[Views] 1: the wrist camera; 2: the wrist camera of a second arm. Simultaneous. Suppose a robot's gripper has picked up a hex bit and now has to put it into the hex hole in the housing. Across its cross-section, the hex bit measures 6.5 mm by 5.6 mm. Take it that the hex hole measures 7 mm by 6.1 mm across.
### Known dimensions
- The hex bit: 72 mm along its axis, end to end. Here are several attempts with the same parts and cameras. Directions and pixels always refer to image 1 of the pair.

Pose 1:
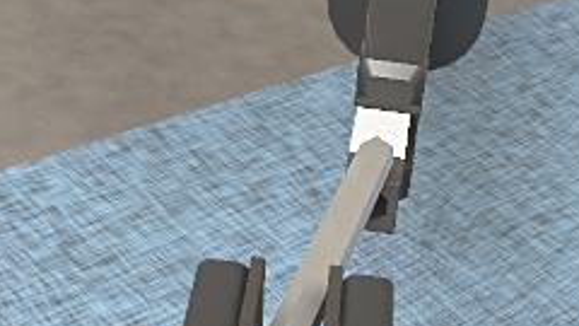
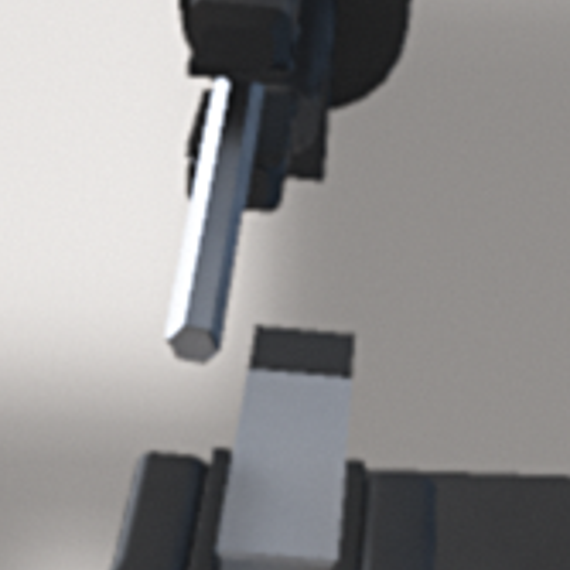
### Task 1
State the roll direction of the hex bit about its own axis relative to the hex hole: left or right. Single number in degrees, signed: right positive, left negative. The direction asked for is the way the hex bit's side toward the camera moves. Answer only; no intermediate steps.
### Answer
-7
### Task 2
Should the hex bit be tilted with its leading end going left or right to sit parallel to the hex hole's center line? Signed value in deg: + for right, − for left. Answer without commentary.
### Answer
-9
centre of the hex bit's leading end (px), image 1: (377, 151)
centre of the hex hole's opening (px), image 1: (369, 206)
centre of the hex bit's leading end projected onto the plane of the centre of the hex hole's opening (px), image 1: (378, 145)

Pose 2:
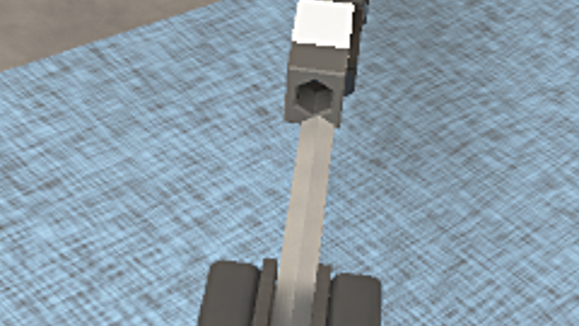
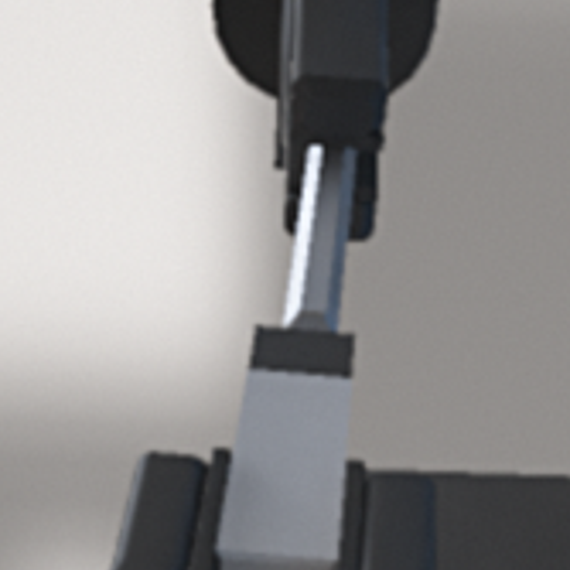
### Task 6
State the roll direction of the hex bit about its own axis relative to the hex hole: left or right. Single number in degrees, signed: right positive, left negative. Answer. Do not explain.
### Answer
-1
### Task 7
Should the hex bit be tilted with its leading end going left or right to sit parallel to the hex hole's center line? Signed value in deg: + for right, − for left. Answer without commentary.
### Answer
0
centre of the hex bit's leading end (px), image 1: (317, 130)
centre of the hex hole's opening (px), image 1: (313, 99)
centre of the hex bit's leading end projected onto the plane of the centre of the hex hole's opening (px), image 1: (321, 101)

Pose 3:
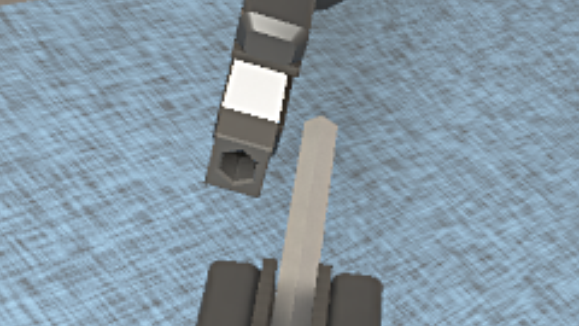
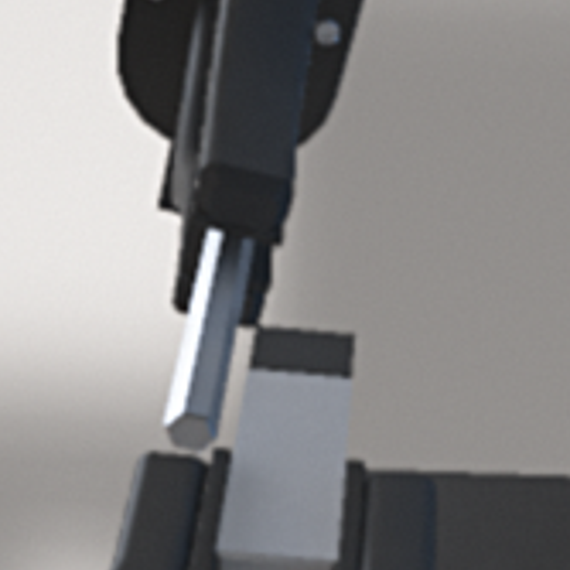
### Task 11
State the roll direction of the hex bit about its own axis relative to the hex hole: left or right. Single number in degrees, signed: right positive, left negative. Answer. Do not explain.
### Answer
-10
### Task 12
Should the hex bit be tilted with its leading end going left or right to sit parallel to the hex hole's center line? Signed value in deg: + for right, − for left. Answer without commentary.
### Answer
0
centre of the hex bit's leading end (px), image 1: (320, 130)
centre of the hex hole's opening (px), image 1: (237, 167)
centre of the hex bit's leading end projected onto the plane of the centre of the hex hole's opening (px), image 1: (321, 127)
